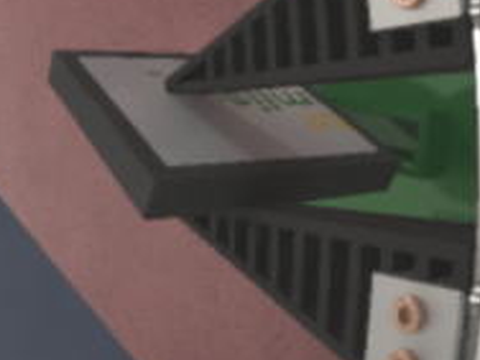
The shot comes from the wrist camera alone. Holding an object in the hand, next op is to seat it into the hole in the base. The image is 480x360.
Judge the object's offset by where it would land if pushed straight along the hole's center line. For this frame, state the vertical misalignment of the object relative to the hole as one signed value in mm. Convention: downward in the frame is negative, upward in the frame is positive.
+2.9 mm

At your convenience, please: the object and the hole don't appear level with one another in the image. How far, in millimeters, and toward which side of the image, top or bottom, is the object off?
Toward the top, 2.9 mm

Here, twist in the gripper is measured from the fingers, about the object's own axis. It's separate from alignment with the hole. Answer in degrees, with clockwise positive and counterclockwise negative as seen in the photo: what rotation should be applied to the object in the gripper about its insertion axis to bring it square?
-31°

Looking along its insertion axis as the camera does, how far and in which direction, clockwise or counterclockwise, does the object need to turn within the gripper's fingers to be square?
It needs to turn 31° counterclockwise in the fingers.

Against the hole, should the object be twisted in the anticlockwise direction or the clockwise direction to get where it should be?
anticlockwise
